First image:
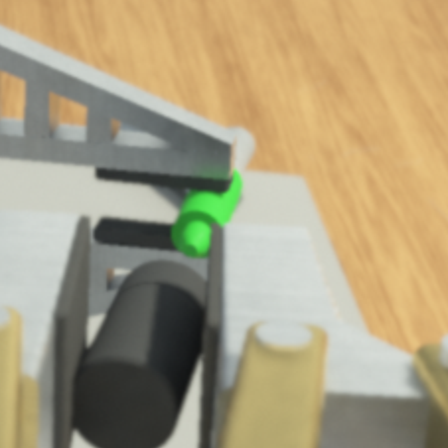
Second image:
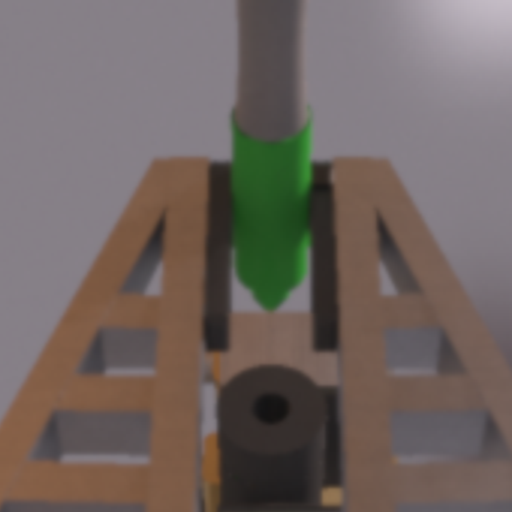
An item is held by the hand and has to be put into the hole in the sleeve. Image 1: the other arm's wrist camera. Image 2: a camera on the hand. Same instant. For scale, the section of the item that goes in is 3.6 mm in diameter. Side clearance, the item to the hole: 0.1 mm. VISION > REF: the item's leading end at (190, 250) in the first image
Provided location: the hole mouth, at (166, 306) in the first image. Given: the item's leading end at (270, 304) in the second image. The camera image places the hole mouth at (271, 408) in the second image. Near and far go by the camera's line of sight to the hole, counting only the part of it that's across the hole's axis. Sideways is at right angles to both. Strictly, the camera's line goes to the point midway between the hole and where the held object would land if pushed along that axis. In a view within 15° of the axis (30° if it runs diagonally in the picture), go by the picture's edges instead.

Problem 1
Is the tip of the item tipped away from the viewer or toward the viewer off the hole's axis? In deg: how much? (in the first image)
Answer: 0°
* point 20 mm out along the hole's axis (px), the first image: (194, 239)
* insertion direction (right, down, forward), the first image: [-0.18, 0.40, -0.90]
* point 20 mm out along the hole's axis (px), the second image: (271, 279)
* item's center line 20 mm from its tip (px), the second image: (271, 148)
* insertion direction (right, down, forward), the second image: [0.00, 0.76, 0.65]
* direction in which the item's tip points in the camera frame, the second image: [0.00, 0.76, 0.65]
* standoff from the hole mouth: 16.4 mm
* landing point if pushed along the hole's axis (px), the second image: (270, 407)
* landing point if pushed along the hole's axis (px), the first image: (166, 306)
